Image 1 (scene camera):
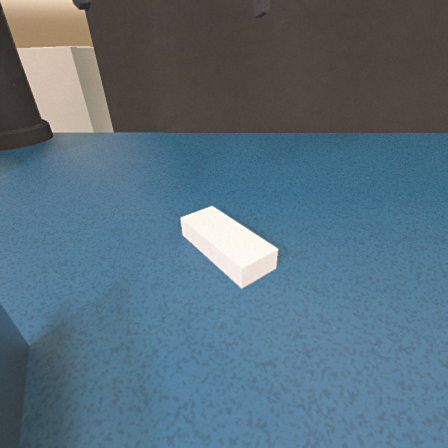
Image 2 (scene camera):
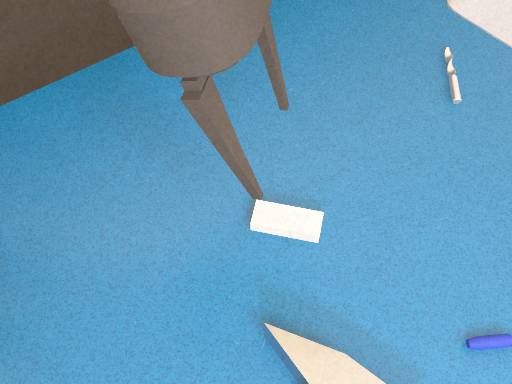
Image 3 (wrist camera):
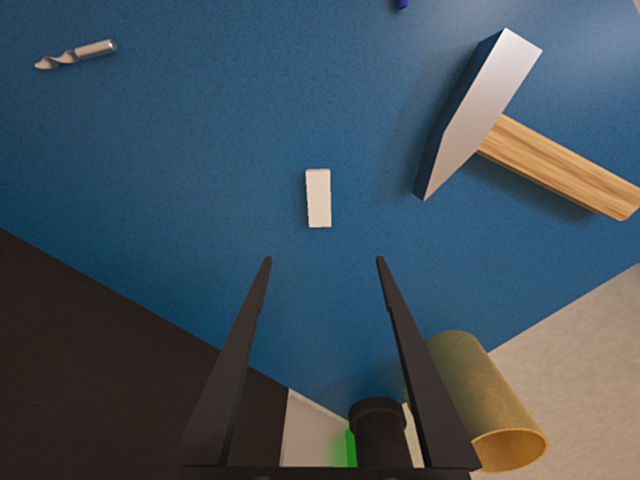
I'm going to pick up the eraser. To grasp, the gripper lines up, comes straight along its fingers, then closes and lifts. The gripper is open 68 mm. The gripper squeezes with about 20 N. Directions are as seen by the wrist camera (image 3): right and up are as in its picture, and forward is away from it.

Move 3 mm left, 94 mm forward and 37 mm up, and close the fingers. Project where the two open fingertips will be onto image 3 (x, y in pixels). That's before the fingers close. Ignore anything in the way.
(287, 215) and (353, 215)

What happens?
It's held firmly, and lifts cleanly.
